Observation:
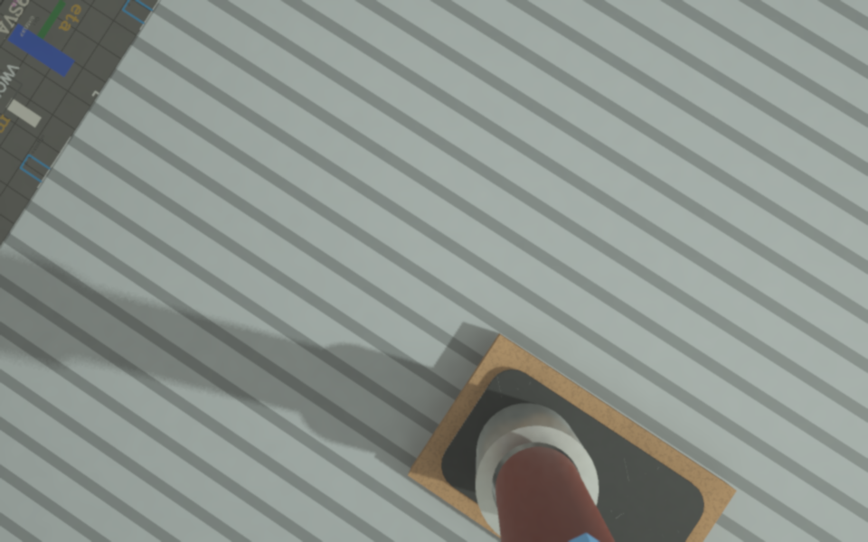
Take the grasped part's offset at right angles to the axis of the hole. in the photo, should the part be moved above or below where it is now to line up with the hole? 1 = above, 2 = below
2
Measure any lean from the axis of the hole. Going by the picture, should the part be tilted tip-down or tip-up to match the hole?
tip-down
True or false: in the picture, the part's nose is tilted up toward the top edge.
True
